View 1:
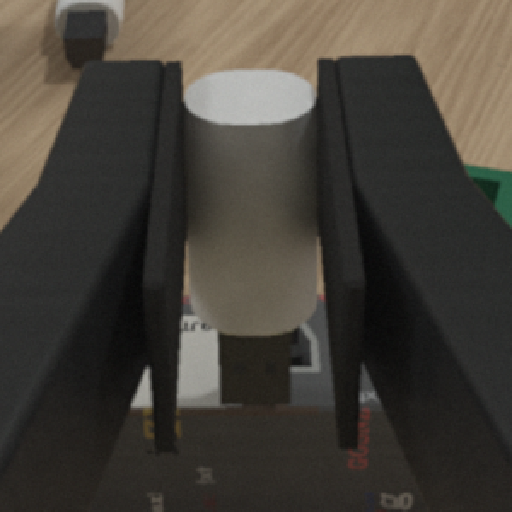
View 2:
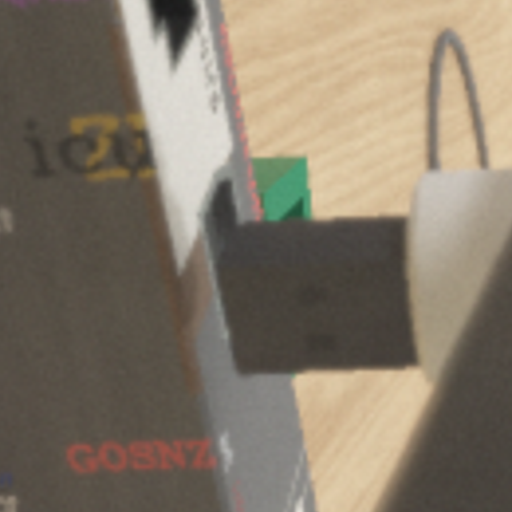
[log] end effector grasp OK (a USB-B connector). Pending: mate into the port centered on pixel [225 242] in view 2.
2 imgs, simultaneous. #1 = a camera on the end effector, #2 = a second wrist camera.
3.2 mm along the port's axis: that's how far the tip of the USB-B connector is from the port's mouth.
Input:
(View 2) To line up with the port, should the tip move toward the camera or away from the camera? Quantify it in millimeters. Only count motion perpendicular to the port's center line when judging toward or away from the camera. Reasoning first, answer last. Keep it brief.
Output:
View 2: tip at [236, 289], port at [225, 242]
View 1: tip at [255, 383], port at [276, 345]
Let g be the gap along the axis, d the offset away from view 2's camera, and s the offset downward in view 2
s ≈ 3.1 mm
In view 2 it looks 0.5 mm out along the axis: 0.97 g + 0.26 d = 0.5
In view 1 it looks -2.5 mm across the axis (right is positive): 0.51 d + 0.86 s = -2.5
Solving: g = 3.2 mm, d = -10.1 mm
So: Away, 10.1 mm
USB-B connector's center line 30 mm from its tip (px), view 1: [251, 168]
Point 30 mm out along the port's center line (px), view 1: [275, 141]
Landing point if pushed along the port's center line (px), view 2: [185, 292]
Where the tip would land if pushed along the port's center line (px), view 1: [255, 404]
